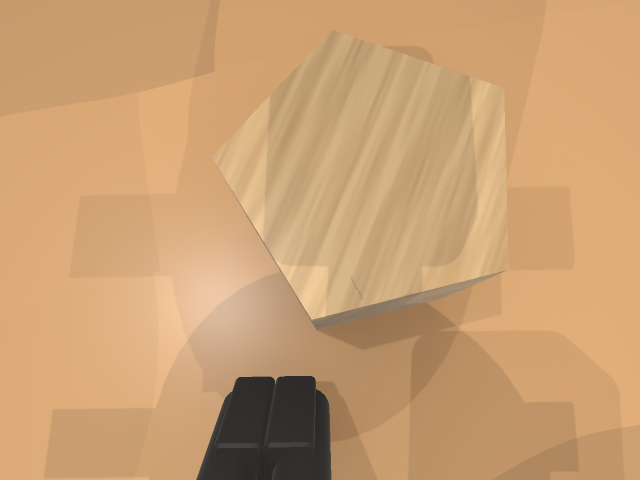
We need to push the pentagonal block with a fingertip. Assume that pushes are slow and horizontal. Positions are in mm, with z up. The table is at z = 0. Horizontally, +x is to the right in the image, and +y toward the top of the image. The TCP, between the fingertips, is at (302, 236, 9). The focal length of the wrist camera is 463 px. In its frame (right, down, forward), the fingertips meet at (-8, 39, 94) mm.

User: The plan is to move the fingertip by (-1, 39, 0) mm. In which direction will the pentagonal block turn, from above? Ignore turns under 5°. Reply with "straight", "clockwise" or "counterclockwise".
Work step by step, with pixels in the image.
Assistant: The push goes from (278, 431) to (278, 242).
In the image, it goes mostly up.
The center of mass is at (364, 202). Projected to the push's height, it's at (360, 215).
The push's line passes left of the center of mass.
Pushing up, left of the center of mass, turns it clockwise.
Answer: clockwise

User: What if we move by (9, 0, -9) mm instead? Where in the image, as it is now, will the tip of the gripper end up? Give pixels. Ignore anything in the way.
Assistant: (321, 425)
